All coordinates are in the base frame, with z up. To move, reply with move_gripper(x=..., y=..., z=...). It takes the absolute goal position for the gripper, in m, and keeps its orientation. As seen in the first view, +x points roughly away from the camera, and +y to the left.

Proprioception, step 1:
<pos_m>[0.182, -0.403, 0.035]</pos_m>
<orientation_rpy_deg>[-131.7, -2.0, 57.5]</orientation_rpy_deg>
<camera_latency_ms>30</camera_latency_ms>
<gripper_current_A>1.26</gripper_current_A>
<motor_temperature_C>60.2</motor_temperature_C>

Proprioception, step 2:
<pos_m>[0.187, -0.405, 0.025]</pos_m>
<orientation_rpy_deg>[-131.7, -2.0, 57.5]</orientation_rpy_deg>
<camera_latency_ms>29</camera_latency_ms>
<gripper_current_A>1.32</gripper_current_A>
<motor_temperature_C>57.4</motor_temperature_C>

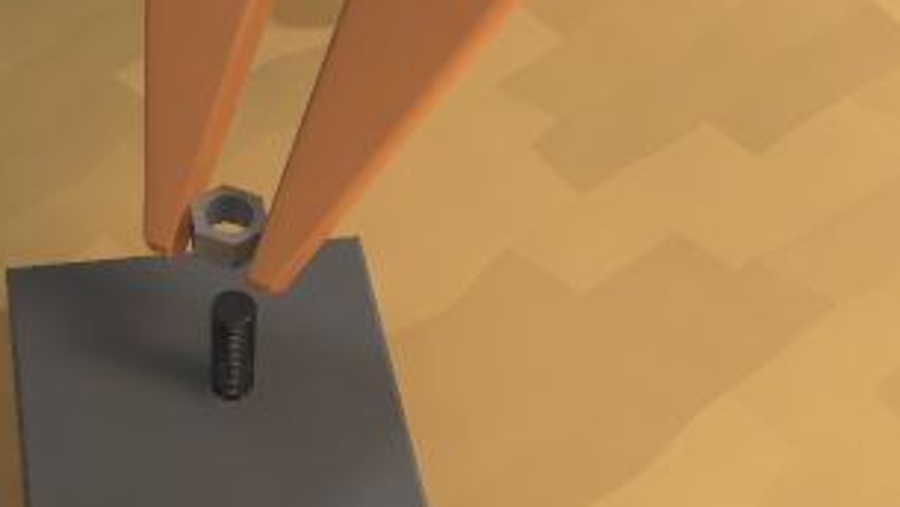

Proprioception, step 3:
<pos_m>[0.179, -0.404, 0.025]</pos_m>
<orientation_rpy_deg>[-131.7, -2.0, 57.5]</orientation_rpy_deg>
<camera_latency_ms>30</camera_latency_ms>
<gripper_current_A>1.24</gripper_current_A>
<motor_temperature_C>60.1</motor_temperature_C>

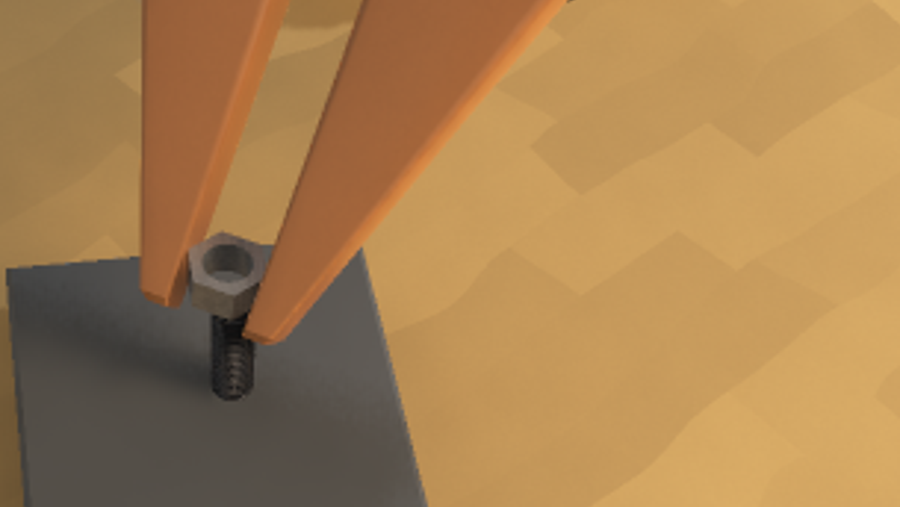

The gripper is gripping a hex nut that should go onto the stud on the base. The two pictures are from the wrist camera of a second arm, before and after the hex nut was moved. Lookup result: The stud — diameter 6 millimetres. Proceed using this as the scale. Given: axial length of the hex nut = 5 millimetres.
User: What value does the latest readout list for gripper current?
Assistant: 1.24 A
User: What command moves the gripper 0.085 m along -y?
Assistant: move_gripper(x=0.179, y=-0.489, z=0.025)
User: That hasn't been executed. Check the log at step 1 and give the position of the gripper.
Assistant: [0.182, -0.403, 0.035]
